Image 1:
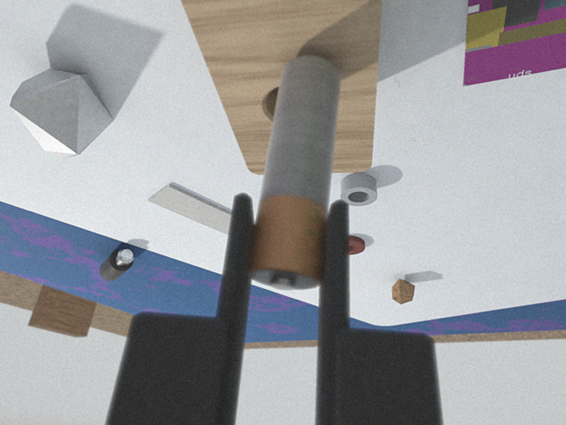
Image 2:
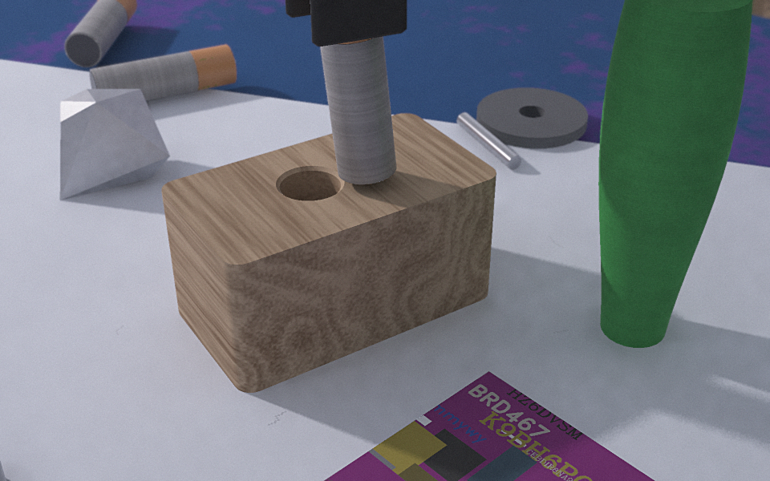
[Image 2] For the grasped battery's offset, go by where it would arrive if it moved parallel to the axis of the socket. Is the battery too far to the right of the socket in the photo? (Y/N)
Y

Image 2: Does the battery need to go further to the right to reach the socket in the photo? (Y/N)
N

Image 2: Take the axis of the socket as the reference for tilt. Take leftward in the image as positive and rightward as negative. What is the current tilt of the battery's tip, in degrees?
-5°

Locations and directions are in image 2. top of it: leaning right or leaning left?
left

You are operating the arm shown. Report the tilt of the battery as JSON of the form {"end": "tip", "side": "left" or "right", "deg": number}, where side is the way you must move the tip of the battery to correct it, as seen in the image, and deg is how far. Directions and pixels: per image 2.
{"end": "tip", "side": "left", "deg": 5}

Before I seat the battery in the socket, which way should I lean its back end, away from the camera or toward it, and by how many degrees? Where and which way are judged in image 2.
Toward the camera, by 2 degrees.
